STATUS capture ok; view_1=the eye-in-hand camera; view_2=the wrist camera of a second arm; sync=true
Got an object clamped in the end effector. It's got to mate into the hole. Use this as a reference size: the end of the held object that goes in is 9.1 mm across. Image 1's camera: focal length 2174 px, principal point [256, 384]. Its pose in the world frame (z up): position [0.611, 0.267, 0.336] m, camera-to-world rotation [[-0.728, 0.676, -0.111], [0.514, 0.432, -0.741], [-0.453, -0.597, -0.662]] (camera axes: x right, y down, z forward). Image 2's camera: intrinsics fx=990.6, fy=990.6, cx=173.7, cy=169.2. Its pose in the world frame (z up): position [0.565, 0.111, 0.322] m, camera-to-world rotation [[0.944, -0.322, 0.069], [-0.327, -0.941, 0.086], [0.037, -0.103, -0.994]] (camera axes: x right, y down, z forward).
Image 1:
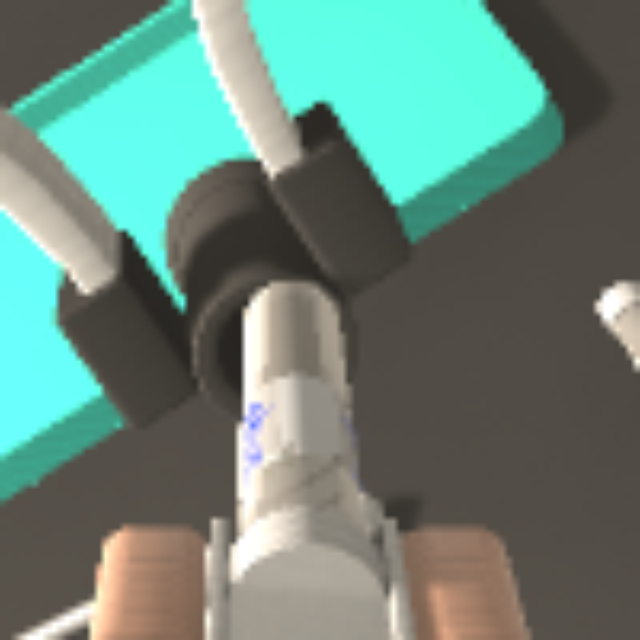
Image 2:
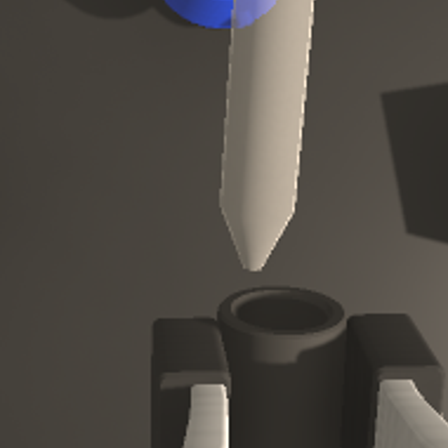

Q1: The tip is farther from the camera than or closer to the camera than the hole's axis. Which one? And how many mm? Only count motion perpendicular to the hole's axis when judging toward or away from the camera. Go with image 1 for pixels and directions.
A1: Closer, 8 mm
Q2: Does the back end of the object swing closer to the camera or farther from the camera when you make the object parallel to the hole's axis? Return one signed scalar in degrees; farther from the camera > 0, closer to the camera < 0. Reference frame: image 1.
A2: +4.1
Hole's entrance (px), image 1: [276, 353]
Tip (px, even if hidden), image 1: [290, 301]
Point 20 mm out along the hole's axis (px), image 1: [294, 428]
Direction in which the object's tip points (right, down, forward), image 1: [0.00, -0.32, 0.95]
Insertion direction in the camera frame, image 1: [-0.08, -0.37, 0.93]
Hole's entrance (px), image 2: [282, 309]
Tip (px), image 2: [252, 267]
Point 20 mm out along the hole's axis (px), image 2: [287, 165]
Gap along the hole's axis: 9 mm
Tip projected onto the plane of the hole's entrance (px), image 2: [250, 331]
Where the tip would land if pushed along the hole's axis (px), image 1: [282, 272]
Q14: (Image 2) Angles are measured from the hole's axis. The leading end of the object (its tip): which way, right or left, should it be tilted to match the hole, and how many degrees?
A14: Right, 2.8°
